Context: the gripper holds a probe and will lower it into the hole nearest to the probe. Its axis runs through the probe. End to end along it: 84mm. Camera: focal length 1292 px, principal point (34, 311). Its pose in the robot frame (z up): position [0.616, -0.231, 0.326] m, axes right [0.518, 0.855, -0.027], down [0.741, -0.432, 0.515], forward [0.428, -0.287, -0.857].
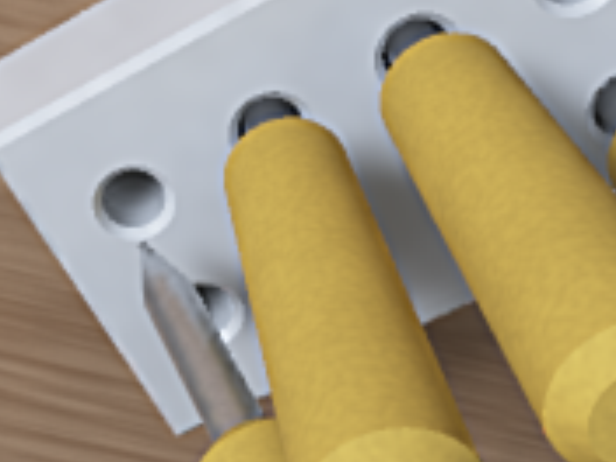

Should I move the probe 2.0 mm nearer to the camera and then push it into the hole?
No. Swing the probe's back end 15.5 degrees to the left and 14.5 degrees nearer to the camera, pivoting on its tip. Then make that move, and push it straight in.
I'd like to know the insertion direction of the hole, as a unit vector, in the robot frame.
[0.00, 0.00, -1.00]
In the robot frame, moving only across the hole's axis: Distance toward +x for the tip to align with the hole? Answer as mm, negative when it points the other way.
-2.0
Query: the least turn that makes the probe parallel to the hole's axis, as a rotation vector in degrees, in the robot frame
[8, -19, 0]
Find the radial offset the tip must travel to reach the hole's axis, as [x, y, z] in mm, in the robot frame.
[-2.0, 0.4, 0.0]
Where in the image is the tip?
(142, 245)
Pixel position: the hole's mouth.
(134, 203)
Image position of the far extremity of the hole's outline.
(136, 231)
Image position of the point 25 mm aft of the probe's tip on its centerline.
(230, 413)
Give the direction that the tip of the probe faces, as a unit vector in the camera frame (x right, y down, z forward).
[-0.27, -0.66, 0.70]
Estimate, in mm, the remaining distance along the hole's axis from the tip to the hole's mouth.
6.1 mm
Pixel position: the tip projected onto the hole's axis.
(136, 229)
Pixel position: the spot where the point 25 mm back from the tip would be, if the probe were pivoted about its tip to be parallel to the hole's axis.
(154, 376)
